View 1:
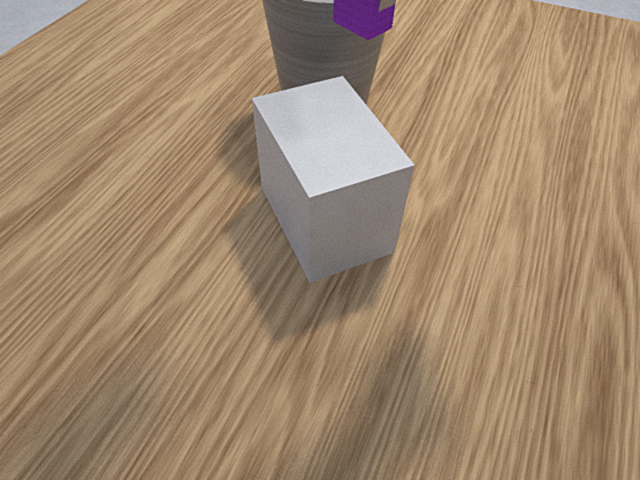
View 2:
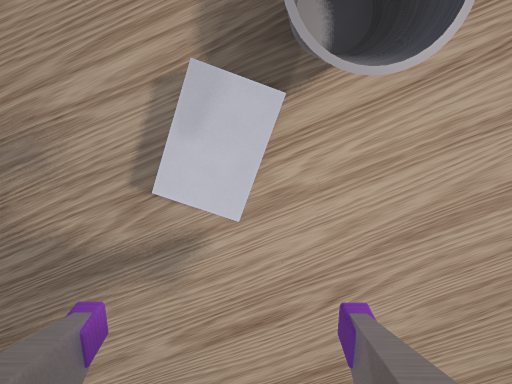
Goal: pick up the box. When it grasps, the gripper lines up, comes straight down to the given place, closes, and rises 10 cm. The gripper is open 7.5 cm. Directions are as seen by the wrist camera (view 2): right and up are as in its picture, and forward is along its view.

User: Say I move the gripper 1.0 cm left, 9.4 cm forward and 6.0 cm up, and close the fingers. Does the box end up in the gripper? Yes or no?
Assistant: Yes

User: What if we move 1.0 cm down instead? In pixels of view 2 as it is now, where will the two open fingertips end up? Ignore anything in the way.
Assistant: (107, 347) and (338, 348)

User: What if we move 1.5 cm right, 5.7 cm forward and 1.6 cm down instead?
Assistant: (187, 310) and (343, 310)

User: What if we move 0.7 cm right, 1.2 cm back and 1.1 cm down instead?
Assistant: (116, 370) and (372, 370)

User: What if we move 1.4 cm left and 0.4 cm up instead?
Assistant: (63, 305) and (294, 306)

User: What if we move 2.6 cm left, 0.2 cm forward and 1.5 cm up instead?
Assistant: (30, 270) and (258, 271)

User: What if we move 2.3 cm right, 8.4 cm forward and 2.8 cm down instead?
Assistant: (211, 315) and (346, 315)

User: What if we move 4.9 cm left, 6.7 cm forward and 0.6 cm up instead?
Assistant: (64, 260) and (211, 261)

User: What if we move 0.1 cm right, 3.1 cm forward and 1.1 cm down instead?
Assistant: (141, 319) and (323, 319)
